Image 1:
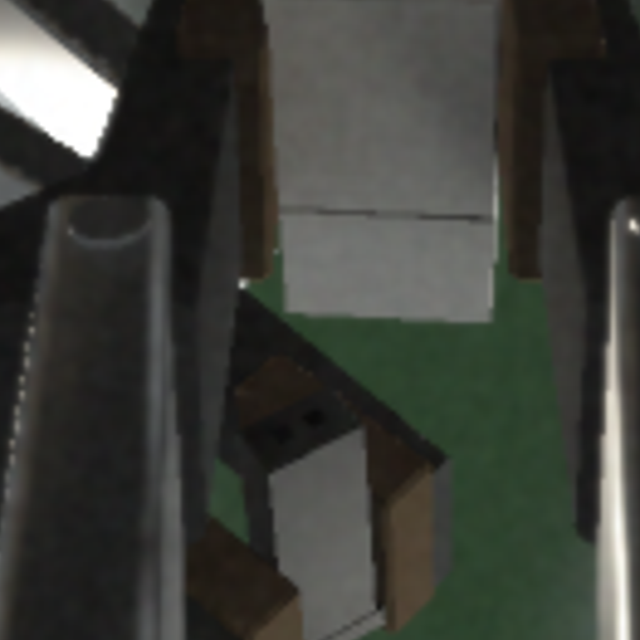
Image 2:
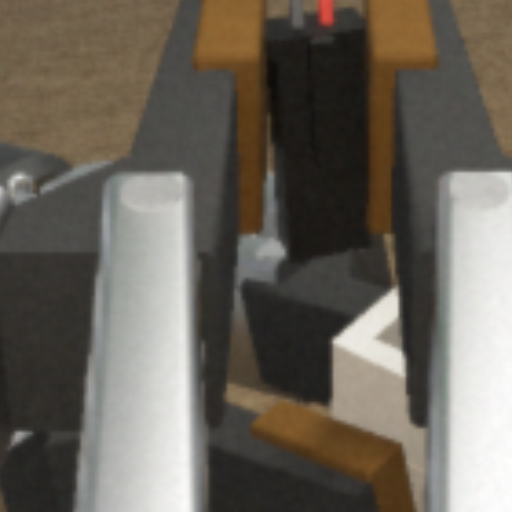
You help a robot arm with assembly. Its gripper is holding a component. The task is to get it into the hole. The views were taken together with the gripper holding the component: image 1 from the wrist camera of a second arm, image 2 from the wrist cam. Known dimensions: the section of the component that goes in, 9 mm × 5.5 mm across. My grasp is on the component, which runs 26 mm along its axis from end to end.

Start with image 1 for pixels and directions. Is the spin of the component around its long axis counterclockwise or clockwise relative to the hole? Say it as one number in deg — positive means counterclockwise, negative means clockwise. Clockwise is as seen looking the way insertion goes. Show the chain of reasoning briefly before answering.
Across its tip, its midline runs from (251, 450) to (346, 402)
Matched to the hole, that would run from (245, 423) to (353, 428)
So it's rolled about 38° clockwise
Answer: -38
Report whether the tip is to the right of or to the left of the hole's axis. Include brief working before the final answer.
Tip at (299, 426), hole at (395, 258)
Gap along the axis ≈ 12.0 mm
Pushed straight in, it lands at (292, 328)
Its miss has a component of 106.7 px left
Scale that way ≈ 12.51 px/mm
Offset = 106.7 / 12.51 = 8.5 mm
Answer: left
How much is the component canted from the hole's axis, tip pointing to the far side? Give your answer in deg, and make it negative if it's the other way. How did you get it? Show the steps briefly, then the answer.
Tip at (299, 426)
20 mm back along its center line: (313, 584)
If it were straight, that would be at (310, 569)
The difference has a component of 15.0 px to the near side
At about 9.99 px/mm, that's 15.0 / 9.99 = 1.5 mm
Its rear end leans asin(1.5 / 20) = 4° that way, so its tip points to the far side
Answer: 4
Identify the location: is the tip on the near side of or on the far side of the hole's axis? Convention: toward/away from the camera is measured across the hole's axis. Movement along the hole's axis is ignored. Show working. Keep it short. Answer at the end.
Image 1: tip at (299, 426), hole at (395, 258)
Image 2: tip at (323, 244), hole at (419, 326)
Let g be the gap along the axis, d the offset away from image 1's camera, and s the offset to the right in image 1
s ≈ -8.5 mm
In image 1 it looks 13.4 mm out along the axis: 0.68 g - 0.74 d - 0.03 s = 13.4
In image 2 it looks -10.7 mm across the axis (right is positive): 0.76 d + 0.65 s = -10.7
Solving: g = 11.9 mm, d = -6.8 mm
Answer: near side
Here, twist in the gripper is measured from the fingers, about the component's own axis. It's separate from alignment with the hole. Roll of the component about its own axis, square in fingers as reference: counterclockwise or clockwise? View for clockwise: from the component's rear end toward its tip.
counterclockwise
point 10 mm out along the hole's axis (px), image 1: (397, 339)
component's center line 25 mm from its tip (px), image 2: (312, 32)
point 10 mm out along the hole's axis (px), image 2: (422, 253)
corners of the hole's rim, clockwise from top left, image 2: (372, 338), (421, 295), (465, 315), (418, 359)
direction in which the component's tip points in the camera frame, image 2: [0.04, 0.93, 0.37]
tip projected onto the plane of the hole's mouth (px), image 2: (323, 333)
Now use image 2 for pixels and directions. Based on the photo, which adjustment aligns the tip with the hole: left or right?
right
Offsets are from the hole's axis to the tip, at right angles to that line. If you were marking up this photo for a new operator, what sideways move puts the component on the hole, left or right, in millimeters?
Right, 10.8 mm
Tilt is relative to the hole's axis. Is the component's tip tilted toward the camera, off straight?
Yes.
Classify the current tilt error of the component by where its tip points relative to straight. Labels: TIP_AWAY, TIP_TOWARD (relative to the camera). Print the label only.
TIP_TOWARD
